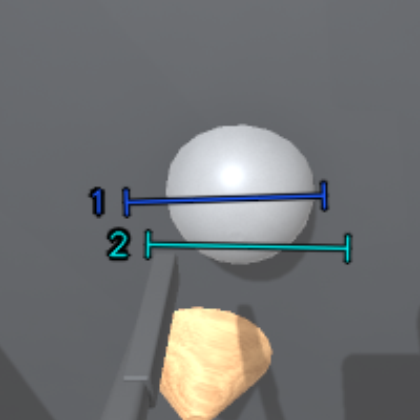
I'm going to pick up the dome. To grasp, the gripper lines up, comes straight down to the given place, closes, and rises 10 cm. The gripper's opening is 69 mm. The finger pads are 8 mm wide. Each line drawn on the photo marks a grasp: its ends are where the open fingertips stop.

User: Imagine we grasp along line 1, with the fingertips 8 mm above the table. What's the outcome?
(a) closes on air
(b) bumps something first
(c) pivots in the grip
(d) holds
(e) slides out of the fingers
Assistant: d
